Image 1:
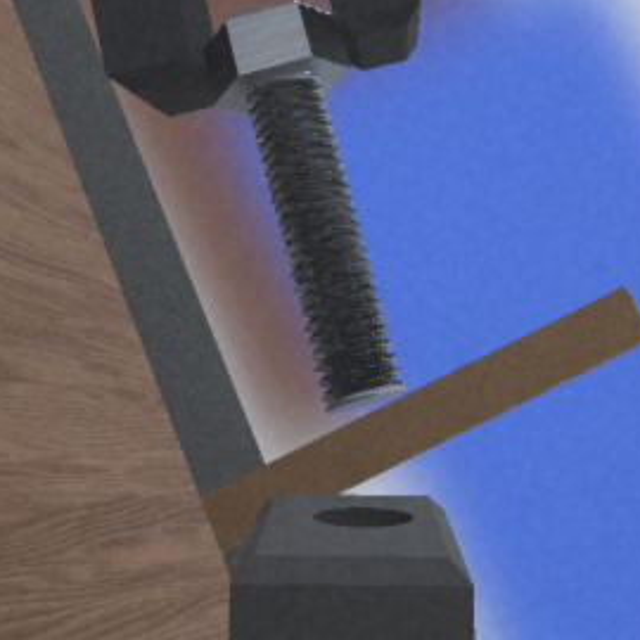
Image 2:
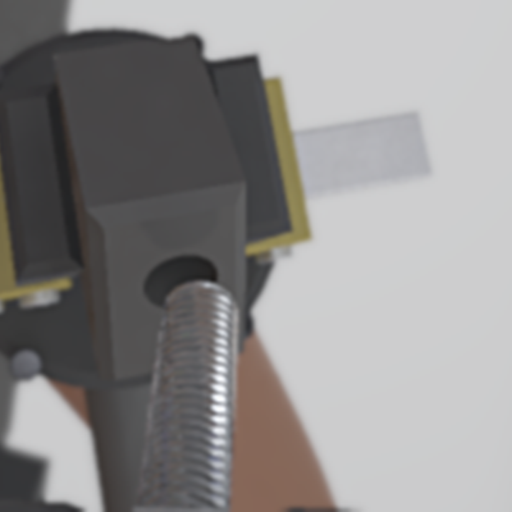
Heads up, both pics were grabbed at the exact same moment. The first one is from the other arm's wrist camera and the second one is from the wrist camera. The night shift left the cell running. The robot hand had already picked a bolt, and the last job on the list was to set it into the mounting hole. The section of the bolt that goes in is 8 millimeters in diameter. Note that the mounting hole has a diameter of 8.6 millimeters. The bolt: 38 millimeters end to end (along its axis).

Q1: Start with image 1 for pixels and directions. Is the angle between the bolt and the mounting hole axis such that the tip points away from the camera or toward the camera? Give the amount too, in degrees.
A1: toward, 11.4°
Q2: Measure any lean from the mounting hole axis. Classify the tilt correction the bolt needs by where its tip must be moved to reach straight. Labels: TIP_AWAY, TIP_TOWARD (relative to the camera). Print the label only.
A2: TIP_AWAY
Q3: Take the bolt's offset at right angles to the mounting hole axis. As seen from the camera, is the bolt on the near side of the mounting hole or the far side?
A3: far
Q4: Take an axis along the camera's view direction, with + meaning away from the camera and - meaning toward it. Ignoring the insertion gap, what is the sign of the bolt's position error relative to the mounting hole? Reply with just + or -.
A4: +
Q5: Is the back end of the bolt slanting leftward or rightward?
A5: It slants leftward.
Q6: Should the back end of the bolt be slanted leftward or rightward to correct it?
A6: It should be slanted rightward.
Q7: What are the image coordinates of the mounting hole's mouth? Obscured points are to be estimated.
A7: (363, 517)
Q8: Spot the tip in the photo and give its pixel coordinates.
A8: (366, 402)
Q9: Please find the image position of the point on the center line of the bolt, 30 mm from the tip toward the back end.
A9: (286, 102)
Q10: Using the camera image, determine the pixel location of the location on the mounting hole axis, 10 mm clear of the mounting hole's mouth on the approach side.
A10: (363, 396)
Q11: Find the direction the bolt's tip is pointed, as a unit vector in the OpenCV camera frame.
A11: [0.26, 0.90, -0.35]
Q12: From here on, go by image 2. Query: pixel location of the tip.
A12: (200, 311)
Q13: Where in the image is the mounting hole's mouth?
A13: (180, 282)
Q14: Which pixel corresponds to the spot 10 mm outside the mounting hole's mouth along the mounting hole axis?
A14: (200, 354)
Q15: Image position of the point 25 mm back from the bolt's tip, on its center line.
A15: (184, 502)
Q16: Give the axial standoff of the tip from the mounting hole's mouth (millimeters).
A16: 9.0 mm
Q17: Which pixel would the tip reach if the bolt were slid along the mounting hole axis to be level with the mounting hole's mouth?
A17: (182, 247)
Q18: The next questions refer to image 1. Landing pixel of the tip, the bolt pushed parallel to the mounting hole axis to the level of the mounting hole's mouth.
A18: (365, 504)
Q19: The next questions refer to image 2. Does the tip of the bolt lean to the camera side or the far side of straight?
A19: It leans to the far side, by 14.0°.
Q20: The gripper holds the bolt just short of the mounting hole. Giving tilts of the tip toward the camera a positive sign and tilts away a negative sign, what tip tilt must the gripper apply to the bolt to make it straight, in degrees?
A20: +14.0°
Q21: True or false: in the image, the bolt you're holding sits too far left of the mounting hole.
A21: False
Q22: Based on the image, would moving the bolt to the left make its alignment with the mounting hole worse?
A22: No
